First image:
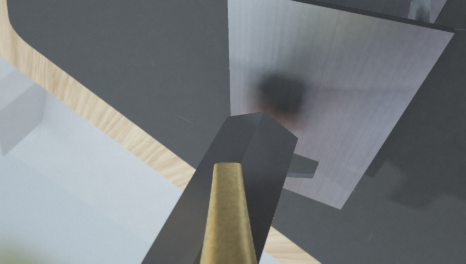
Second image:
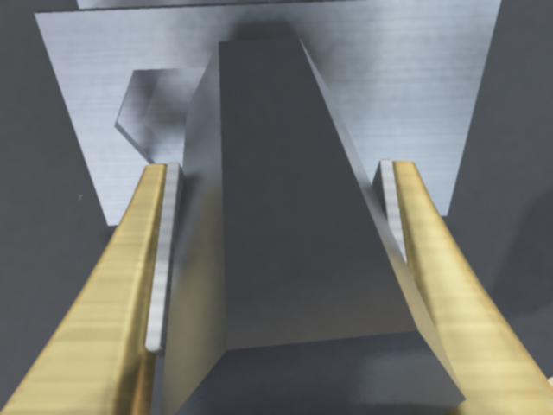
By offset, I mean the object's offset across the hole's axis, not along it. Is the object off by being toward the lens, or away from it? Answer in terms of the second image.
Toward the lens, 15.1 mm.
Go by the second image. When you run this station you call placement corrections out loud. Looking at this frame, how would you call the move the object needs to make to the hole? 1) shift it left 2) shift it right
1
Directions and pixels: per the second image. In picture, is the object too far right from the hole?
Yes
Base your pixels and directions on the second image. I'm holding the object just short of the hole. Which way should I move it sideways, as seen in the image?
Left.
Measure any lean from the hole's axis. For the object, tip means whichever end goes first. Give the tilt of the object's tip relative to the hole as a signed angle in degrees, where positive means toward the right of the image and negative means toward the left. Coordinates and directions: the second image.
-7°
